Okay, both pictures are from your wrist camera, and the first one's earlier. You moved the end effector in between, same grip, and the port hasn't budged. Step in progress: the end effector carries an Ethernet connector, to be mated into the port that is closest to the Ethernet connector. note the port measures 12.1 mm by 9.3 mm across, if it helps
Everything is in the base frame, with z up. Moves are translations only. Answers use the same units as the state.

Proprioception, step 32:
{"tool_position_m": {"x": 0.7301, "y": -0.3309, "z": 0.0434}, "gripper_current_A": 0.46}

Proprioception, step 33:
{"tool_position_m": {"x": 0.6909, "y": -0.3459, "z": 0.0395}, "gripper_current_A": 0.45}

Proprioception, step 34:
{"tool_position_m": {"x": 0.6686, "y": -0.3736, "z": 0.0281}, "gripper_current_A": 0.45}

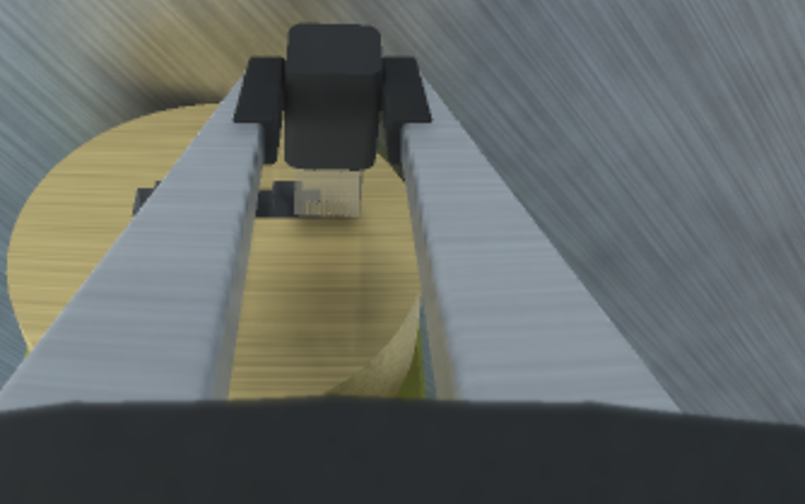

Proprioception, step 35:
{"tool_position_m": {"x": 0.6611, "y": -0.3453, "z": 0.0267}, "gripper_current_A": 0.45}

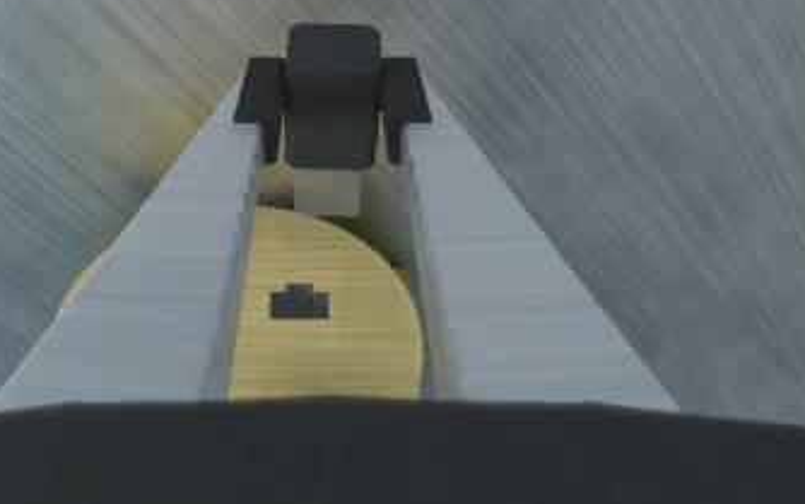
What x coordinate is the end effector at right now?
0.6611
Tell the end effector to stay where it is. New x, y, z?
{"x": 0.6611, "y": -0.3453, "z": 0.0267}
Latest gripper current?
0.45 A
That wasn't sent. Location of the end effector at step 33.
{"x": 0.6909, "y": -0.3459, "z": 0.0395}
